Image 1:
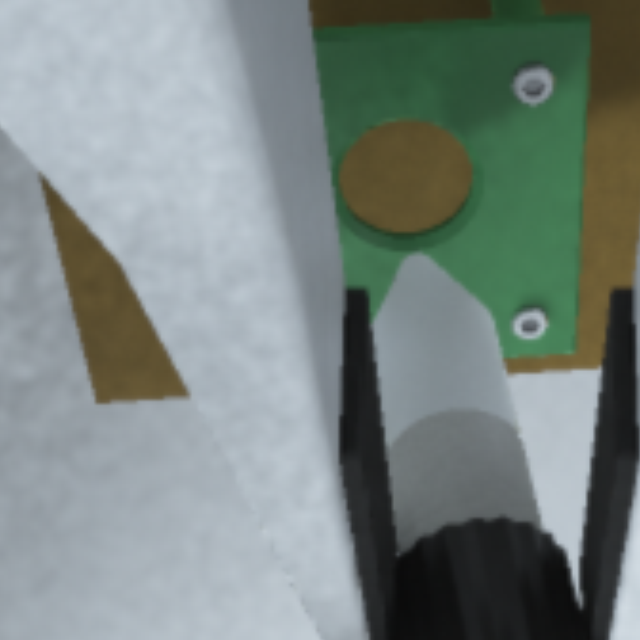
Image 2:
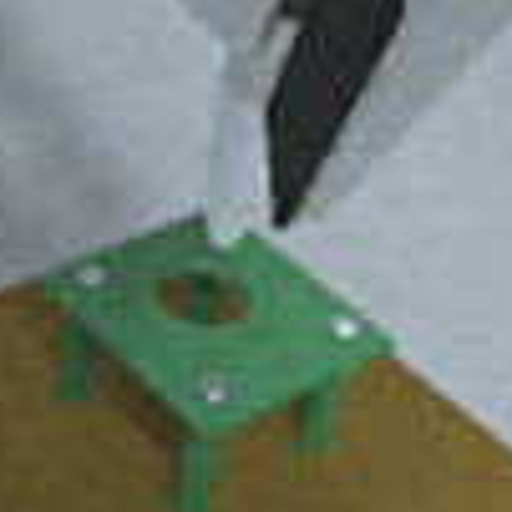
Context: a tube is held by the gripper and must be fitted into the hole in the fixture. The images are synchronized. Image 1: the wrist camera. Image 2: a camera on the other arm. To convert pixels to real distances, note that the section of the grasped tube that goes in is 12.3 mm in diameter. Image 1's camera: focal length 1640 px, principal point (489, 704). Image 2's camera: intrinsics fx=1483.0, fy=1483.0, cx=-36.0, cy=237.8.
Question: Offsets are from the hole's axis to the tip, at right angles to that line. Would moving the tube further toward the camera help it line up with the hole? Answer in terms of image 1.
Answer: Yes
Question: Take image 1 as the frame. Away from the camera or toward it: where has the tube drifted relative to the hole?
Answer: Away from it
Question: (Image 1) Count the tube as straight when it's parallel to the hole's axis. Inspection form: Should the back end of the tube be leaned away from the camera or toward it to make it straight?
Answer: The back end should be leaned 2° toward the camera.
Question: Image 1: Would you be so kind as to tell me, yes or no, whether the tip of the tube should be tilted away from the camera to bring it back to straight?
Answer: Yes
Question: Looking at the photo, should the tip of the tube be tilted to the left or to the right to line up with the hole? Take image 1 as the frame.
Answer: To the right.
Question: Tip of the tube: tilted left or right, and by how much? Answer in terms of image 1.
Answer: Left by 3°
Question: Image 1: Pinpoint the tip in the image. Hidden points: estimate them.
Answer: (416, 266)
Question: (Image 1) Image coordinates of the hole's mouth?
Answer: (407, 186)
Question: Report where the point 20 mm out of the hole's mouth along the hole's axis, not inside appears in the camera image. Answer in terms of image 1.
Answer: (421, 309)
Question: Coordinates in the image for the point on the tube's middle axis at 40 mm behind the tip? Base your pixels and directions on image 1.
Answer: (476, 570)
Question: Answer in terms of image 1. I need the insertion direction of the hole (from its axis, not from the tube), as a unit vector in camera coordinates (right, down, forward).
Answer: [-0.10, -0.77, 0.63]
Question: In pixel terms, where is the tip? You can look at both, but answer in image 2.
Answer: (221, 242)
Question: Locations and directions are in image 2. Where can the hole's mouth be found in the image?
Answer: (201, 292)
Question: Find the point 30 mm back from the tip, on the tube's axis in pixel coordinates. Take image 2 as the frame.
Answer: (271, 66)
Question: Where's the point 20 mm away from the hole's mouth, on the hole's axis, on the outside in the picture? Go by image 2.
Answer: (222, 185)
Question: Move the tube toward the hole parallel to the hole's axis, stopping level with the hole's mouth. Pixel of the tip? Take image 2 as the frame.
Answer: (209, 298)
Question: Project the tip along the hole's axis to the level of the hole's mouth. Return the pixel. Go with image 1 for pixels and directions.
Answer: (409, 201)
